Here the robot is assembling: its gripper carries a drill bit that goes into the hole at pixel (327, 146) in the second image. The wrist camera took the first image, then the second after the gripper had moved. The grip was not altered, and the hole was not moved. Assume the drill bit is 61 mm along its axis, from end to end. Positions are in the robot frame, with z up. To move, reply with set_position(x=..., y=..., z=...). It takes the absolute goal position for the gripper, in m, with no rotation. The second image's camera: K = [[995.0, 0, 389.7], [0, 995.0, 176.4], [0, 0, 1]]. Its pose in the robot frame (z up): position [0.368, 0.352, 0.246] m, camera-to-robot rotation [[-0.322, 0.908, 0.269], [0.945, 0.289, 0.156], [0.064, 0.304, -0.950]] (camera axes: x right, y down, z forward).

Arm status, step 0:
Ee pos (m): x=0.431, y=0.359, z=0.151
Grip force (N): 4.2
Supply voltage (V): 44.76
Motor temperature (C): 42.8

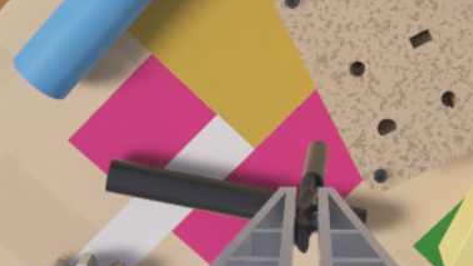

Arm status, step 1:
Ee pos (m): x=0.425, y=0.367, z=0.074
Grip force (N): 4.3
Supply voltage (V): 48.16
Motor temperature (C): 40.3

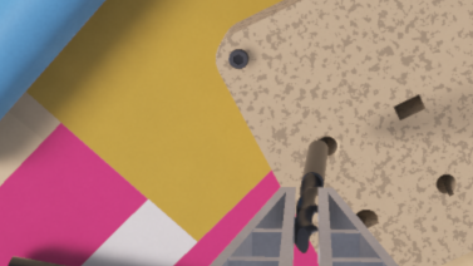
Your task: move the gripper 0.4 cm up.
set_position(x=0.425, y=0.367, z=0.078)
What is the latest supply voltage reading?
48.16 V
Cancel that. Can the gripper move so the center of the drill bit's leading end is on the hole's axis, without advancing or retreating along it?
set_position(x=0.426, y=0.370, z=0.074)
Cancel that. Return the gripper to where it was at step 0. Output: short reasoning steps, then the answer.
Now at x=0.425, y=0.367, z=0.074
Move by x=0.006, y=-0.008, z=0.077
x: 0.425 + 0.006 = 0.431
y: 0.367 - 0.008 = 0.359
z: 0.074 + 0.077 = 0.151
Final answer: set_position(x=0.431, y=0.359, z=0.151)
